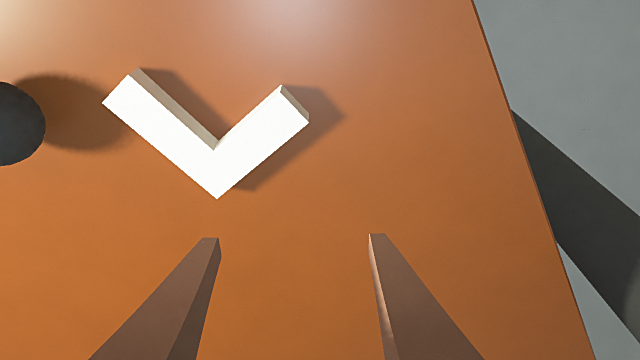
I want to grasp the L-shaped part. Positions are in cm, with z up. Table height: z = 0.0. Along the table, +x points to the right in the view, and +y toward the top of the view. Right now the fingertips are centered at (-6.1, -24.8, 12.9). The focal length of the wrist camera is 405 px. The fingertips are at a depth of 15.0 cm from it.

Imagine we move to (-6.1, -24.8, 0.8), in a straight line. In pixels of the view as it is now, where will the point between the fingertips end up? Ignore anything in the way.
(302, 121)

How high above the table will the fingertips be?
0.8 cm

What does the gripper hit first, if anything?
The L-shaped part
